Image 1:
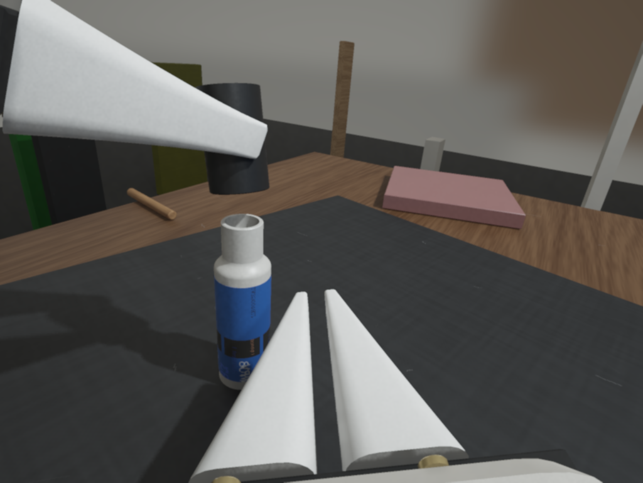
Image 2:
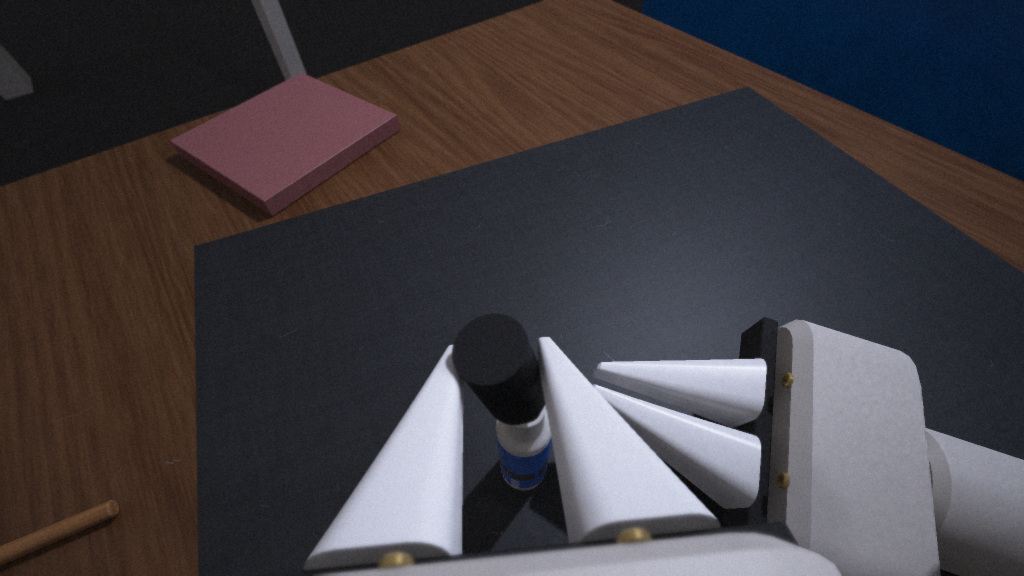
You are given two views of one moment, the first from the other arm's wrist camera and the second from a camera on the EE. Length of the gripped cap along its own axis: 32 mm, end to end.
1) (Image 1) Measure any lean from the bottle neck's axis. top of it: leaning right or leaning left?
left
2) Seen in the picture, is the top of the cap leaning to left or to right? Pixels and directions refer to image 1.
left
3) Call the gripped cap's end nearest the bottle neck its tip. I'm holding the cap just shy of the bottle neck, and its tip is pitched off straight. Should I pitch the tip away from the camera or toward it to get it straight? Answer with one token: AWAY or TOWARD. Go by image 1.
AWAY
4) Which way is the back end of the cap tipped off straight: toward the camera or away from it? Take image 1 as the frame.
The back end is tipped away from the camera.
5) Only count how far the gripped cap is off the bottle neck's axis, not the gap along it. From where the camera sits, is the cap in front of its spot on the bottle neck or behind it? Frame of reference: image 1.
behind
